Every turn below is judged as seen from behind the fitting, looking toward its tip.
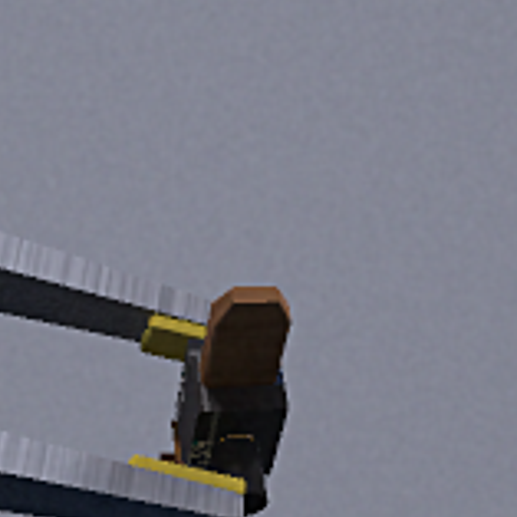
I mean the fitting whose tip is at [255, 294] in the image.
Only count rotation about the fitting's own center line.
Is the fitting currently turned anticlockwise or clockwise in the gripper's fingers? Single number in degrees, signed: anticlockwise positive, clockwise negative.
-12
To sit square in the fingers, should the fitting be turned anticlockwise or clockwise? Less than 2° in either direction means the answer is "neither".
Anticlockwise
